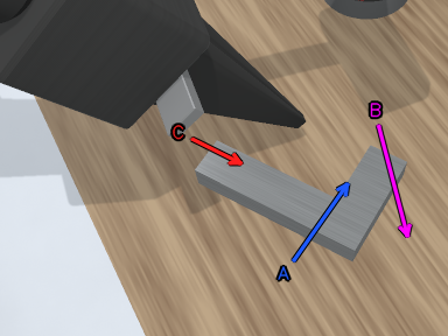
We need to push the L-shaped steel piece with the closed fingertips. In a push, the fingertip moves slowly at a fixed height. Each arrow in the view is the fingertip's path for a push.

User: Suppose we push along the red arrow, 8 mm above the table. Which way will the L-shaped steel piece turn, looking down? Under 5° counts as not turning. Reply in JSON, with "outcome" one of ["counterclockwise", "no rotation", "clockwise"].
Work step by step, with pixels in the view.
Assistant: The push goes from (192, 139) to (240, 163).
In the view, it goes mostly right.
The center of mass is at (308, 195).
The push's line passes through the center of mass.
Pushing right, through the center of mass, slides it with almost no turn.
Answer: {"outcome": "no rotation"}
